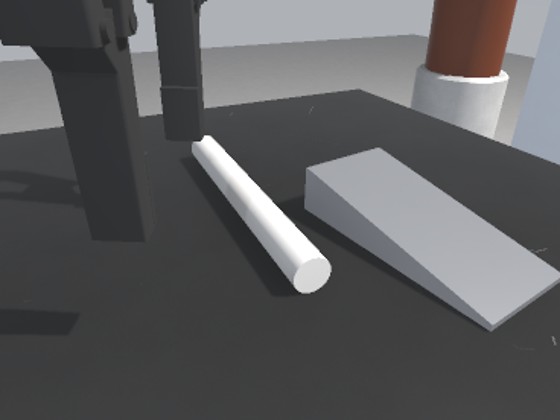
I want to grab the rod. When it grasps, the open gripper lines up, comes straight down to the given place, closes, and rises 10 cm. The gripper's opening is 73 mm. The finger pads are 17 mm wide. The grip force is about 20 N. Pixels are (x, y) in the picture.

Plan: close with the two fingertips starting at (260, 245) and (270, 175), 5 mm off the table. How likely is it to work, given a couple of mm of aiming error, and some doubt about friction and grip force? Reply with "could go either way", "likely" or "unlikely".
unlikely
